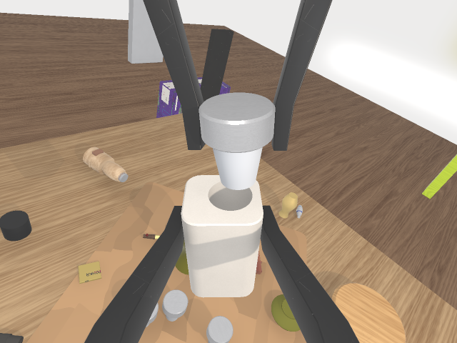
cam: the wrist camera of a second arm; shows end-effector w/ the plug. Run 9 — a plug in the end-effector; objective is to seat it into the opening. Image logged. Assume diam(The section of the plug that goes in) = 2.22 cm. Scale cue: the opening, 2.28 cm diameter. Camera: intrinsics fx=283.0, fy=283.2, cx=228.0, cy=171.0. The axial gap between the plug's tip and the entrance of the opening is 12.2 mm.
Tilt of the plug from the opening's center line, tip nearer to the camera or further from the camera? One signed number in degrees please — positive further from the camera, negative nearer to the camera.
-3
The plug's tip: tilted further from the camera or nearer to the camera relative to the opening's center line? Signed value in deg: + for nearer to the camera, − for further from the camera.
3
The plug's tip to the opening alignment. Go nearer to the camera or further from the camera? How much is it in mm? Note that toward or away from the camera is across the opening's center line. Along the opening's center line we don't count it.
further, 1.7 mm
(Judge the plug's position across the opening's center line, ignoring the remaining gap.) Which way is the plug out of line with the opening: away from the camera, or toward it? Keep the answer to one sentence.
It is out of line toward the camera.
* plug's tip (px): [238, 178]
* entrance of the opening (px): [230, 194]
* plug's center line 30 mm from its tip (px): [237, 121]
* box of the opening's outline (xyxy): [208, 180, 252, 210]
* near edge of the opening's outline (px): [229, 210]
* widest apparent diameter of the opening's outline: 44 px
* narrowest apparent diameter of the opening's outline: 30 px
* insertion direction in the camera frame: [-0.01, 0.78, 0.62]
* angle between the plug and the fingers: 19°
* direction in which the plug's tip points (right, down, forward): [0.04, 0.81, 0.58]
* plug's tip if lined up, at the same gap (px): [230, 176]
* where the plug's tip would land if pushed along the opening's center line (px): [237, 197]
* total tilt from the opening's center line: 4°
